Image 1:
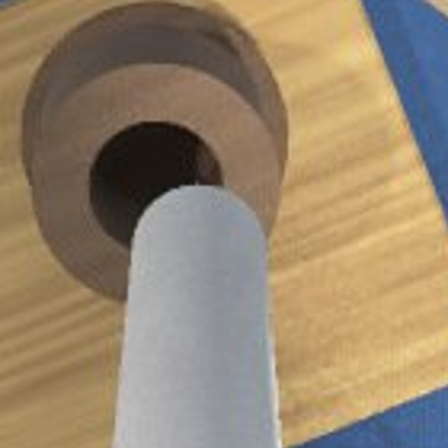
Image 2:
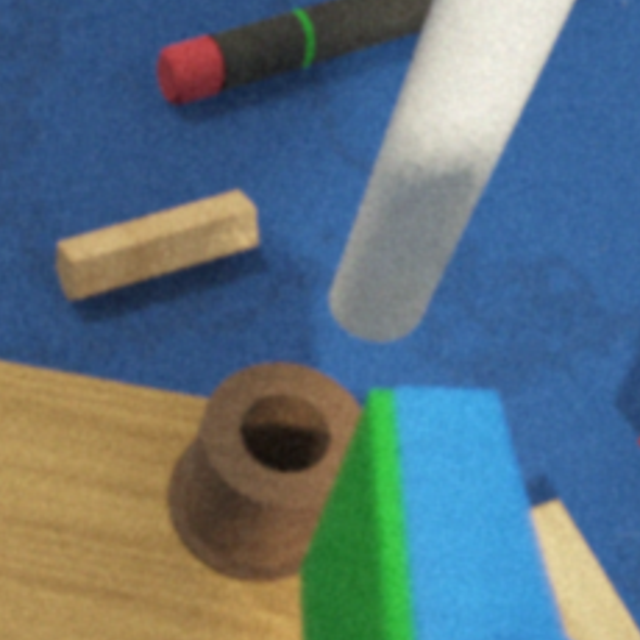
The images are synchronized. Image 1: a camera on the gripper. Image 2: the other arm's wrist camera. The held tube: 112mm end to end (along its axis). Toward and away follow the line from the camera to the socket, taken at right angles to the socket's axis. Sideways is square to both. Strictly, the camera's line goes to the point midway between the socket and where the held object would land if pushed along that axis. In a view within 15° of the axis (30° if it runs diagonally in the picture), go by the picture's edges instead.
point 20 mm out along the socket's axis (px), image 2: (320, 351)
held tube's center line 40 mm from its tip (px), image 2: (487, 35)
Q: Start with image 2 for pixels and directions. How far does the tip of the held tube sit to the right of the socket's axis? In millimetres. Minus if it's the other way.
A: 4
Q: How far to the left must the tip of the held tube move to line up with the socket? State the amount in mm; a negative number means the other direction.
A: 4
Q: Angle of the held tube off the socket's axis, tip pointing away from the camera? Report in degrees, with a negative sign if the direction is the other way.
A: 2
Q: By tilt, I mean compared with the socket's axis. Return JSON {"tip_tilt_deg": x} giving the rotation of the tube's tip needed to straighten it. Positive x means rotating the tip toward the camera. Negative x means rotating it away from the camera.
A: {"tip_tilt_deg": 2}
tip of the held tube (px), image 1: (199, 249)
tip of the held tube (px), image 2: (376, 302)
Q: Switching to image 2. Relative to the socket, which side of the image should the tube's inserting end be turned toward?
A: Left
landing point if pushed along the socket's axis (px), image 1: (191, 161)
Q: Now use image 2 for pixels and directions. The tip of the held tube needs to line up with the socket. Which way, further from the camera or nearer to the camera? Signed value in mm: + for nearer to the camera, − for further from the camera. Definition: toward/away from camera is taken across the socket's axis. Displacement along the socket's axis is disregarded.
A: 2
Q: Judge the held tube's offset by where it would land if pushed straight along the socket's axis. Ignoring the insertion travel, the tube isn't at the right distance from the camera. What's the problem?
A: It's too far from the camera.
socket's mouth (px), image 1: (156, 188)
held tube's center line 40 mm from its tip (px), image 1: (197, 436)
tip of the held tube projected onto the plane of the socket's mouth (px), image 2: (314, 432)
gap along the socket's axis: 30 mm
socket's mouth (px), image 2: (285, 433)
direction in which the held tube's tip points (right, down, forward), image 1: [0.00, -0.44, 0.90]
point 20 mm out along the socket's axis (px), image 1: (157, 246)
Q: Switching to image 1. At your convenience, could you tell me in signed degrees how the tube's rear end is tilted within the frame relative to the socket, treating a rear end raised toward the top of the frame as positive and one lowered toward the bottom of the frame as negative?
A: -2°
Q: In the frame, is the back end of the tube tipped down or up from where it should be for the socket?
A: down
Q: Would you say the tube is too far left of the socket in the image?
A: No
